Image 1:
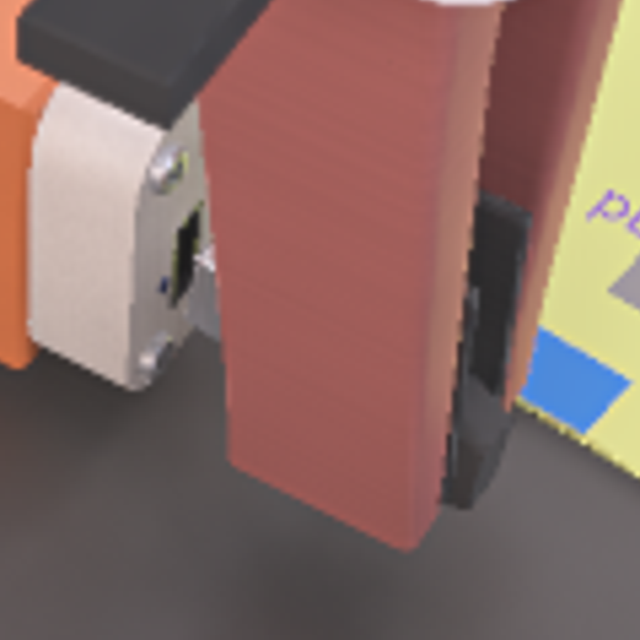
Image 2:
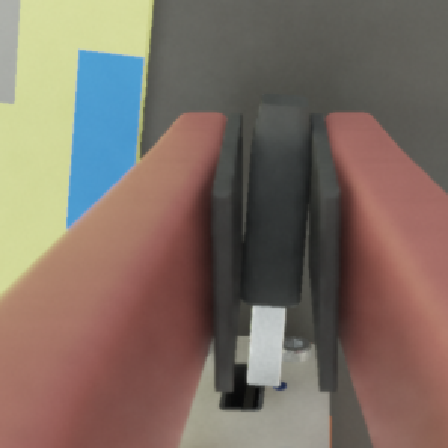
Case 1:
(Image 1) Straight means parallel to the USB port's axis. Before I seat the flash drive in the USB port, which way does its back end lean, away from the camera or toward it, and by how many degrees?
Away from the camera, by 2.2 degrees.
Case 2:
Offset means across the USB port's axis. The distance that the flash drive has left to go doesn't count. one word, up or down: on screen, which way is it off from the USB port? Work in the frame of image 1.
down
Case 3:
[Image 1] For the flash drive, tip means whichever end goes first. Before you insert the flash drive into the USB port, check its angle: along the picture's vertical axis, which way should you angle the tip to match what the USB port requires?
Down
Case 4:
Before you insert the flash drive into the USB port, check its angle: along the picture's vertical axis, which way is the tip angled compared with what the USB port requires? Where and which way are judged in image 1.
Up
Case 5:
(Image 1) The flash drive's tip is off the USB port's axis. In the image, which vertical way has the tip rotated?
Up
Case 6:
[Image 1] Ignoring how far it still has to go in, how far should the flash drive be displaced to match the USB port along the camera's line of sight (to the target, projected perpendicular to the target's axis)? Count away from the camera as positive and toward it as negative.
+2.9 mm
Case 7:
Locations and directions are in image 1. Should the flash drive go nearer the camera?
No
